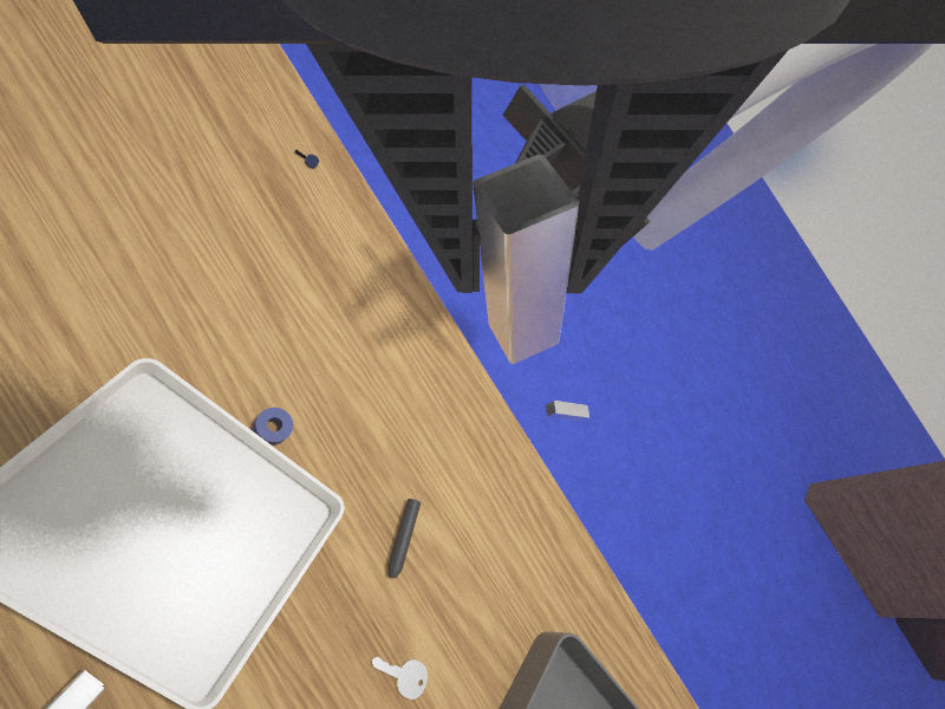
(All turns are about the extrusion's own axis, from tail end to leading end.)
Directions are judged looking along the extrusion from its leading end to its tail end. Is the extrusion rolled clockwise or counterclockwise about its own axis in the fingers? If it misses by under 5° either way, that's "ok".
Clockwise

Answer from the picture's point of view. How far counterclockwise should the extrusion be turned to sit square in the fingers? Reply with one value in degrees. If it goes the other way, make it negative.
-25.1
